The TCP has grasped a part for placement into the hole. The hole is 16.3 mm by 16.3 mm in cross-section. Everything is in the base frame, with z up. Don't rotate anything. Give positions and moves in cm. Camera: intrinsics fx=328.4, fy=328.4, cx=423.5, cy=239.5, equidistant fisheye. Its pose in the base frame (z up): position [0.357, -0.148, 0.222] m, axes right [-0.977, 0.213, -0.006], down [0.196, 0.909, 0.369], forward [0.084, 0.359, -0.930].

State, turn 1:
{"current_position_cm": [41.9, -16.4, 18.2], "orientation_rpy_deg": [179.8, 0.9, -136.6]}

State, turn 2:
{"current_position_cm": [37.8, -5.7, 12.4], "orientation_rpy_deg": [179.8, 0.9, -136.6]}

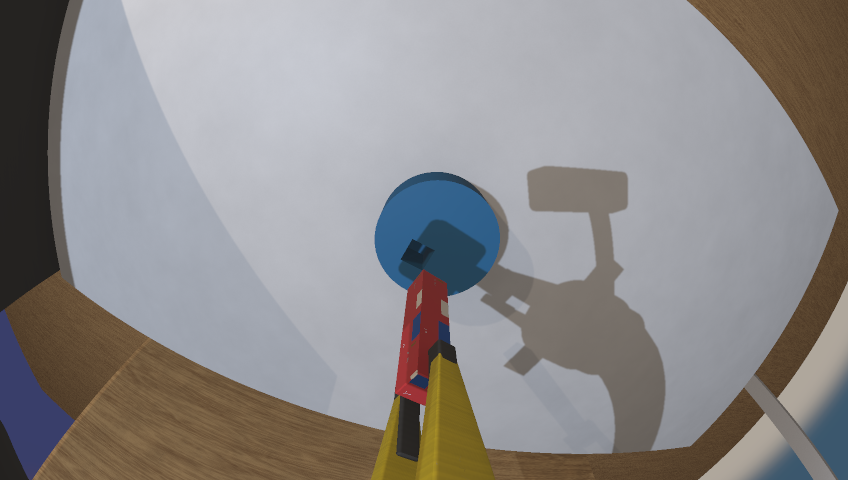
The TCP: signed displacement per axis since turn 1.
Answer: [-4.1, 10.7, -5.8]
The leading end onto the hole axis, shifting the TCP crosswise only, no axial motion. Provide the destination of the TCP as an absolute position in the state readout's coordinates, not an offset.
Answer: [38.3, -6.2, 12.4]
